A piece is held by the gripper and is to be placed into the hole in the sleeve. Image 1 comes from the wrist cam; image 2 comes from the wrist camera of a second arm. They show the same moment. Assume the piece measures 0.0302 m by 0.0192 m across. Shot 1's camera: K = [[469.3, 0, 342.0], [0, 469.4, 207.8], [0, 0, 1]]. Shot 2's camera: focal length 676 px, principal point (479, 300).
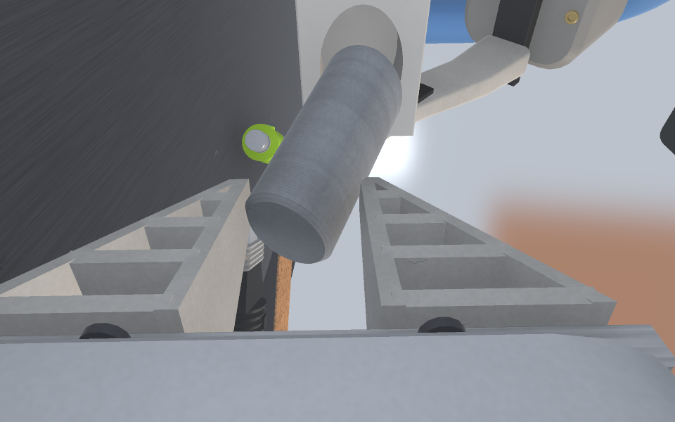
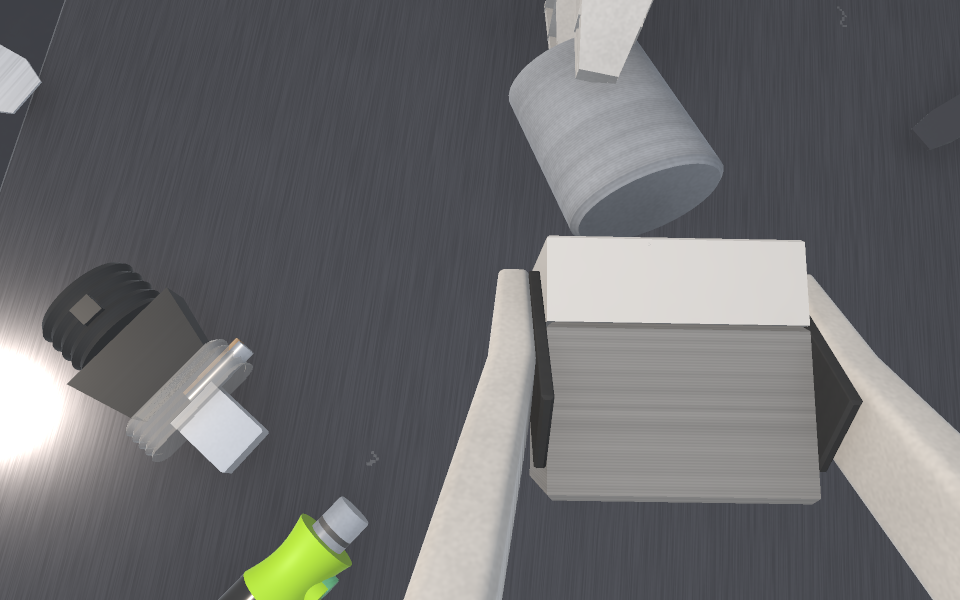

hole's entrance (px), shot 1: (361, 69)
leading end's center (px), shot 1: (363, 91)
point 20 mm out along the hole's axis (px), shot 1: (365, 114)
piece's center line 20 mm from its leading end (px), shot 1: (328, 157)
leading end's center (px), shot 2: (649, 204)
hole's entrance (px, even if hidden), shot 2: (651, 258)
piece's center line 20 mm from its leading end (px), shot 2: (607, 133)
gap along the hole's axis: 10.2 mm
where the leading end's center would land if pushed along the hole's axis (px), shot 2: (650, 258)
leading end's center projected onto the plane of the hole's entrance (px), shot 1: (361, 69)
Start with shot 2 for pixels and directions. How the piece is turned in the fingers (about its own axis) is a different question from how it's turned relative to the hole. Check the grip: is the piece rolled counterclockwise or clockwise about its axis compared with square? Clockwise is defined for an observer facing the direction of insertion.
clockwise
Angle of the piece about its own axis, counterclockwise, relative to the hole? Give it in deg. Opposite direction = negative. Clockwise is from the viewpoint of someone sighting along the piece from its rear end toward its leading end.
-10
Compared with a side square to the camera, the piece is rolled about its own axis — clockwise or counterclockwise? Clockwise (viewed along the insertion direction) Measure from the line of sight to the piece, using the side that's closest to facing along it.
counterclockwise
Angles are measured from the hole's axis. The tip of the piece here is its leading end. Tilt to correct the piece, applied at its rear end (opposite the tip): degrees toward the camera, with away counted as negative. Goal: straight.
21°
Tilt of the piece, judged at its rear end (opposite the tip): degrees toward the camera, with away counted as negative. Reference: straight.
-21°
